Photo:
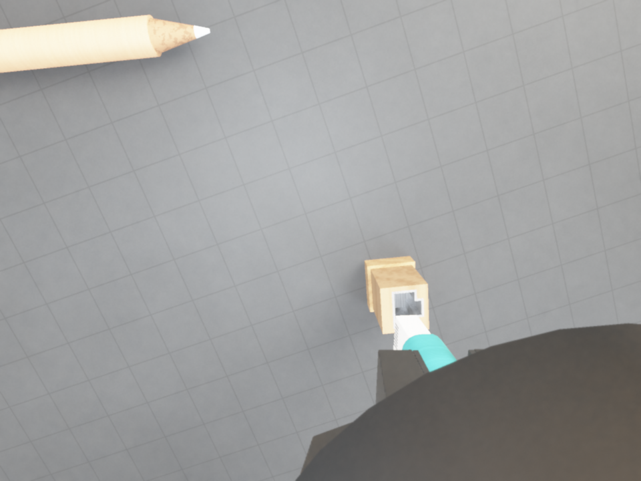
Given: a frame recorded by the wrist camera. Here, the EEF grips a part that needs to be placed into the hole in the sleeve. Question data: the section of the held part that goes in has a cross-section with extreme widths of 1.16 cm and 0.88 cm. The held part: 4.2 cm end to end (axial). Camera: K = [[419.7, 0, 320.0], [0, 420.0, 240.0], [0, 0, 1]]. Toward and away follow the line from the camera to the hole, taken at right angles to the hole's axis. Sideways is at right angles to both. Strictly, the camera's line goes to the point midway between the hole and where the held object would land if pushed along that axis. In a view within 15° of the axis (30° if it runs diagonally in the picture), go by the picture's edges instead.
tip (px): (404,332)
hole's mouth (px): (404,309)
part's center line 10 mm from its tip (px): (415,349)
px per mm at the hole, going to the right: 3.0
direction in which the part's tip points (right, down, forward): [-0.10, -0.26, 0.96]
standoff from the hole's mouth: 11.8 mm
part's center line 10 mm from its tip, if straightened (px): (412,348)
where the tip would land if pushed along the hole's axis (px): (396,316)

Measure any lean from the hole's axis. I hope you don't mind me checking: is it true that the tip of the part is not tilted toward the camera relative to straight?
No

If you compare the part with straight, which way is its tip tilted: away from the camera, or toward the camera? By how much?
Toward the camera, 3 degrees

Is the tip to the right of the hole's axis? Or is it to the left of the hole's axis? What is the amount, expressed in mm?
left, 3.6 mm

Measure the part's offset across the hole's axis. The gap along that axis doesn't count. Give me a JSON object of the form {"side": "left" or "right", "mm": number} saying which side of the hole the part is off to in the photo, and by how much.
{"side": "left", "mm": 3.6}

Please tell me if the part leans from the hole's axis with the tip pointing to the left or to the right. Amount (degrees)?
left, 3 deg

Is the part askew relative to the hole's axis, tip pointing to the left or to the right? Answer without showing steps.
left

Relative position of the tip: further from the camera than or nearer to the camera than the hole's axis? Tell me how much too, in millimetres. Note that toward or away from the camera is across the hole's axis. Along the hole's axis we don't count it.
further, 1.0 mm

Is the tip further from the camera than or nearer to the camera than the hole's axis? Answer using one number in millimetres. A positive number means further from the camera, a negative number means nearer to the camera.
1.0
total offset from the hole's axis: 3.7 mm
